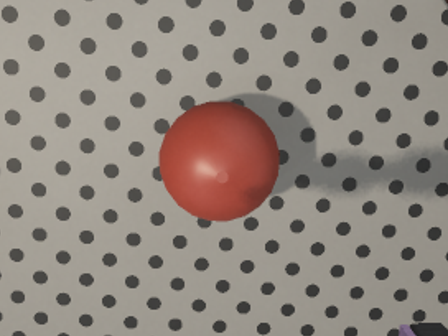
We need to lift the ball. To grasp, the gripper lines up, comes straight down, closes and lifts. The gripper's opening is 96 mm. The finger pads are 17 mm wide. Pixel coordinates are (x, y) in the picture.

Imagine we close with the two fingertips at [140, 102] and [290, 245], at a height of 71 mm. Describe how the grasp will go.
The fingers miss it, and close on air.
